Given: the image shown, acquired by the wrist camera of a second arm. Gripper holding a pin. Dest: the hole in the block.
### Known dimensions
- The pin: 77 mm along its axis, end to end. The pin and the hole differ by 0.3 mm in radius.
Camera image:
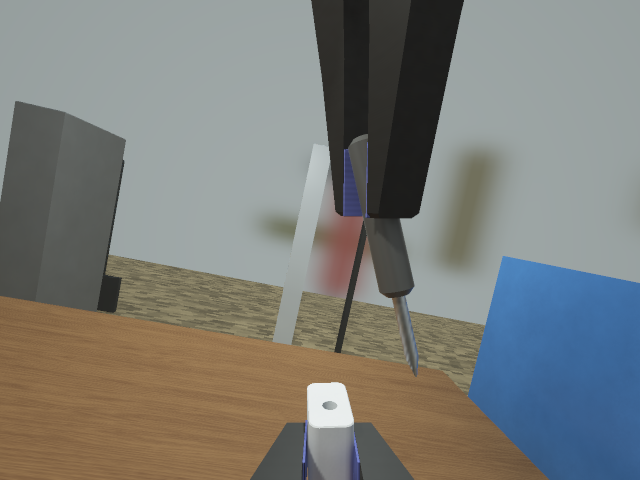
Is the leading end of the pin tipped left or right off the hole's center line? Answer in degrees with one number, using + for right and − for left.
14
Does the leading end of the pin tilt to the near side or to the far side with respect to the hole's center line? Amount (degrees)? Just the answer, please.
Near side, 5 degrees
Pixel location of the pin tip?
[416, 376]
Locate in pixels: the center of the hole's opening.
[329, 405]
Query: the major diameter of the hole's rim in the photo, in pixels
15 px
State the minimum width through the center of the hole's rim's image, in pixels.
9 px
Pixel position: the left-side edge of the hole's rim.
[322, 404]
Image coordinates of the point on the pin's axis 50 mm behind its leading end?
[382, 221]
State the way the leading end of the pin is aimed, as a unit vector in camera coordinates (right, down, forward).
[0.21, 0.98, -0.02]
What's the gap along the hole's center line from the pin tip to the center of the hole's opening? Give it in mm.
11.8 mm
